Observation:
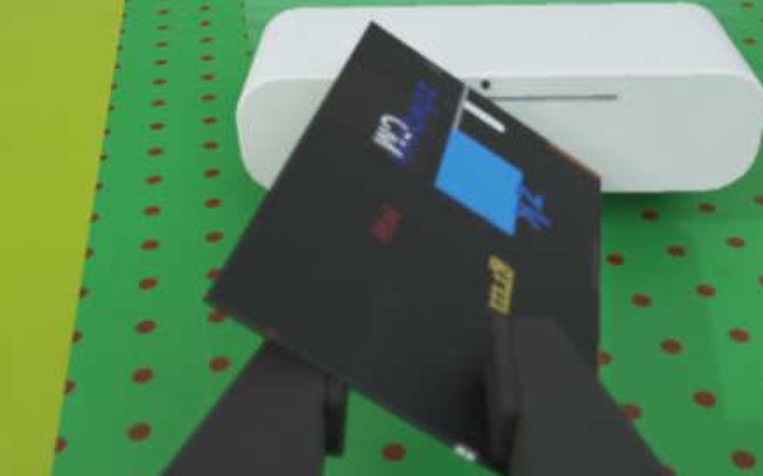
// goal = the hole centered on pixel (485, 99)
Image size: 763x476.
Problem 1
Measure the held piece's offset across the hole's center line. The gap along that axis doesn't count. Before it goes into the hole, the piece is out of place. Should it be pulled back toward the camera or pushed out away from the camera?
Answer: Pushed out

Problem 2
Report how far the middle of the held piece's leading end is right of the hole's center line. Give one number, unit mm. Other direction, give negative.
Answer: 0.6

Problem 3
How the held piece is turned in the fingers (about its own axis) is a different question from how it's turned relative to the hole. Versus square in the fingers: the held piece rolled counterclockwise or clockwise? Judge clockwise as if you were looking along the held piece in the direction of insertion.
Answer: clockwise

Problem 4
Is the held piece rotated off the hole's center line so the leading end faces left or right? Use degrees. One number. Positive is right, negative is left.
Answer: 9.1

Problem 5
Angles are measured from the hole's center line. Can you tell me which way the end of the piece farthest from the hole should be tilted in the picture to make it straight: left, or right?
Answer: Right

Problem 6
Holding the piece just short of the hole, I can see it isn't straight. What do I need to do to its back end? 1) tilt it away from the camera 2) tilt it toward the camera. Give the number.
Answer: 1

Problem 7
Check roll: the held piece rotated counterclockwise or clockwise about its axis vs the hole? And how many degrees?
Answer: clockwise, 33.5°

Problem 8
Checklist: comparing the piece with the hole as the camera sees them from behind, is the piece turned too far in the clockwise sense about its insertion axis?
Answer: Yes

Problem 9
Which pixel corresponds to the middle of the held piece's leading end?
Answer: (488, 101)

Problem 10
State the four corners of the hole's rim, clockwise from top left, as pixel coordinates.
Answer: (356, 98), (613, 95), (613, 100), (357, 103)

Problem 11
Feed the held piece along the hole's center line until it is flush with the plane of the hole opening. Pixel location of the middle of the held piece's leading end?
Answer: (485, 78)

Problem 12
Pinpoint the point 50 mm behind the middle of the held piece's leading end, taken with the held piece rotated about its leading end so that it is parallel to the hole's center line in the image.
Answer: (508, 257)

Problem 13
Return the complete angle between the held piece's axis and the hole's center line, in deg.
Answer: 9.7°

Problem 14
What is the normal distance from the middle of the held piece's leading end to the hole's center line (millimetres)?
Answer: 4.7 mm
